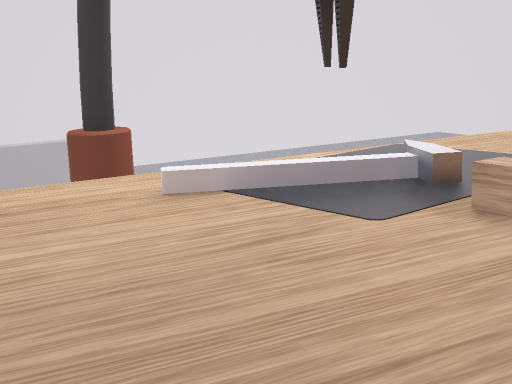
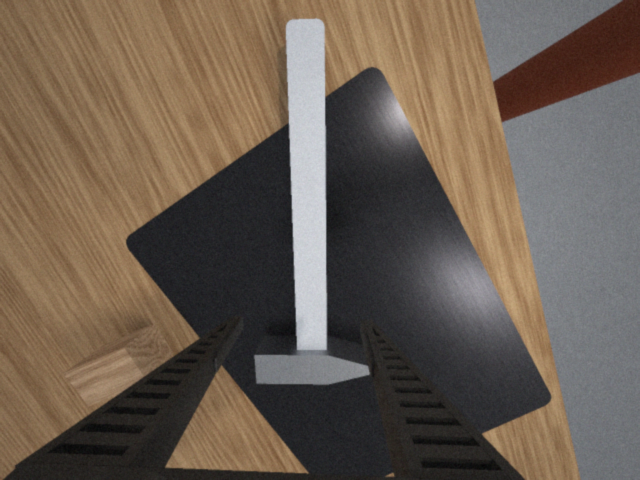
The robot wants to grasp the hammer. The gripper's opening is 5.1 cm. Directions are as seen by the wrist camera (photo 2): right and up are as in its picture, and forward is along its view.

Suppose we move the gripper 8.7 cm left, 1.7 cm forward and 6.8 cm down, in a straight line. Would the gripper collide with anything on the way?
No

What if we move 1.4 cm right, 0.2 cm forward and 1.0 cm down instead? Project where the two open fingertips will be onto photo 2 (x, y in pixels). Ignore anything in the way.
[275, 344] and [390, 347]

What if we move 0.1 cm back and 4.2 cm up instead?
[242, 226] and [360, 228]

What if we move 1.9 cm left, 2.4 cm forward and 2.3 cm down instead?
[221, 349] and [316, 352]

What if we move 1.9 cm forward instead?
[254, 309] and [354, 312]

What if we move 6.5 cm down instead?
[243, 469] and [360, 473]

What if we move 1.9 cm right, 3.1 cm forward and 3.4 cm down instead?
[293, 363] and [384, 366]

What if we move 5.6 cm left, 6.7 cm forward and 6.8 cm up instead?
[193, 194] and [265, 195]
